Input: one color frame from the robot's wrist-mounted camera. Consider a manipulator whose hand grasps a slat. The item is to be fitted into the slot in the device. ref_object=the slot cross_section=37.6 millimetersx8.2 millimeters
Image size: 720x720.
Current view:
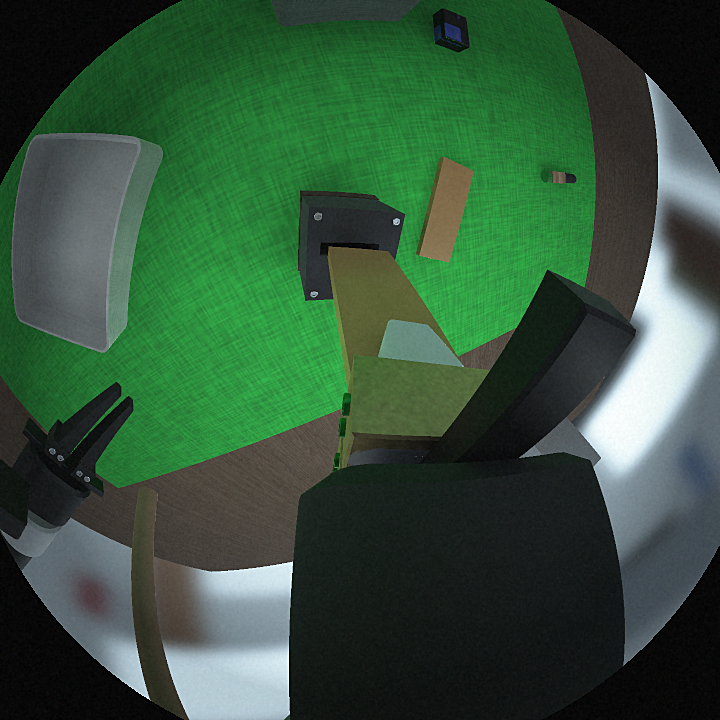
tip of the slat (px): (358, 253)
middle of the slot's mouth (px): (350, 248)
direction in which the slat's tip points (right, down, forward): [-0.17, -0.70, 0.69]
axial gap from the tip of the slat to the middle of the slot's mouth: 8 mm
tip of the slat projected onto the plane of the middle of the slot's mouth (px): (354, 249)
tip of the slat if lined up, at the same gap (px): (353, 253)

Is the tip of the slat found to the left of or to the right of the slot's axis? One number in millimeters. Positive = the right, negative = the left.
3

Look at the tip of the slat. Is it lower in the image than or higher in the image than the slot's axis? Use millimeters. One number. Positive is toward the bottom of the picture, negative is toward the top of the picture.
0

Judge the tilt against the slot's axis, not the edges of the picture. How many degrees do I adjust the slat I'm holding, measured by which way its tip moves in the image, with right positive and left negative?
-7°
